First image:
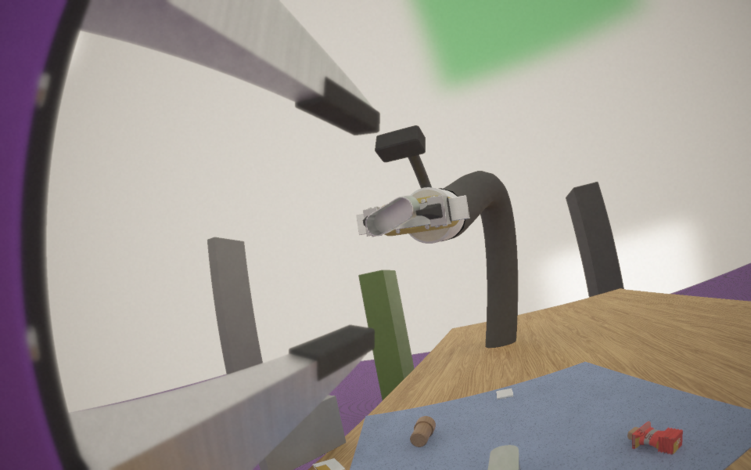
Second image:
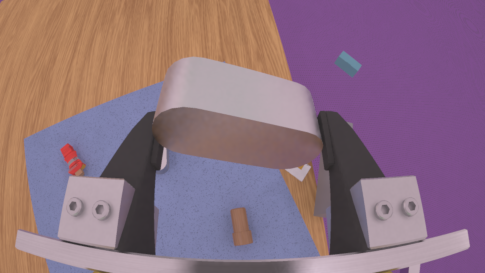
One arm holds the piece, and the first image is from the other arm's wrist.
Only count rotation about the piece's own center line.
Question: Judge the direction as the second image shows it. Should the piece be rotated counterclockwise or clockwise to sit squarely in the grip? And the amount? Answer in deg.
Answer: 19° counterclockwise
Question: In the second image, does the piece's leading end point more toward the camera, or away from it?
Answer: away
